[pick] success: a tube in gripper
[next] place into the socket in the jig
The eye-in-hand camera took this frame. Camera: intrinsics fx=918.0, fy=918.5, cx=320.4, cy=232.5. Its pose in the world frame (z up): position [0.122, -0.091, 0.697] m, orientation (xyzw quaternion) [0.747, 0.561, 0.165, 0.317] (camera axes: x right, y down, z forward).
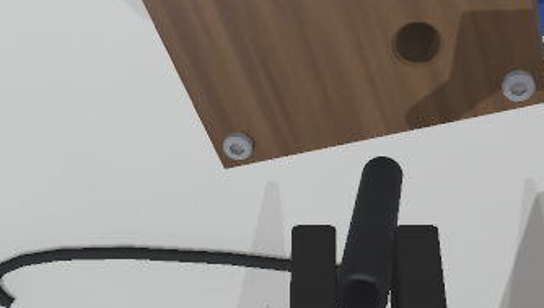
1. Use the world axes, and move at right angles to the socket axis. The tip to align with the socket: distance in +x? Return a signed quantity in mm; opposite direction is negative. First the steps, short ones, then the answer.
Move right ≈ 4.8 mm, along [0.33, 0.94, 0.00]
Move away from the camera ≈ -19.1 mm, along [0.94, -0.33, 0.00]
x: 4.8 × 0.33 + -19.1 × 0.94 = -16.4 mm
Answer: -16.4
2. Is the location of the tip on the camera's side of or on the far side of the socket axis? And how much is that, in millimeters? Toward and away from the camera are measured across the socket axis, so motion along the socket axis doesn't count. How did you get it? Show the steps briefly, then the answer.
Tip at x=382, y=175, socket at x=418, y=45
Gap along the axis ≈ 16.2 mm
Pushed straight in, it lands at x=387, y=126
Its miss has a component of 83.5 px away from the camera
Scale that way ≈ 4.36 px/mm
Offset = 83.5 / 4.36 = 19.2 mm
Answer: far side, 19.2 mm
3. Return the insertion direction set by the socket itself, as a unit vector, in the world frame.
[0.00, 0.00, -1.00]
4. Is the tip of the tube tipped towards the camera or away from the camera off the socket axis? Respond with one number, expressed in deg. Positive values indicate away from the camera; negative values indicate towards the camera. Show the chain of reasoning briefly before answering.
Tip at x=382, y=175
30 mm back along its center line: x=370, y=241
If it were straight, that would be at x=371, y=286
The difference has a component of 38.8 px towards the camera
At about 4.45 px/mm, that's 38.8 / 4.45 = 8.7 mm
Its back end leans asin(8.7 / 30) = 17° that way, so its tip points away from the camera
Answer: +17
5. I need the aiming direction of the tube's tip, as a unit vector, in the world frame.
[0.28, -0.08, -0.96]
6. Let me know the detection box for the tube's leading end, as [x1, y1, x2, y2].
[362, 156, 402, 194]
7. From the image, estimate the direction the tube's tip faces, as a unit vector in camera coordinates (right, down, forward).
[0.12, -0.41, 0.90]
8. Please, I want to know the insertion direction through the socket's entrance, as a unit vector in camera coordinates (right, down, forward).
[0.11, -0.66, 0.74]
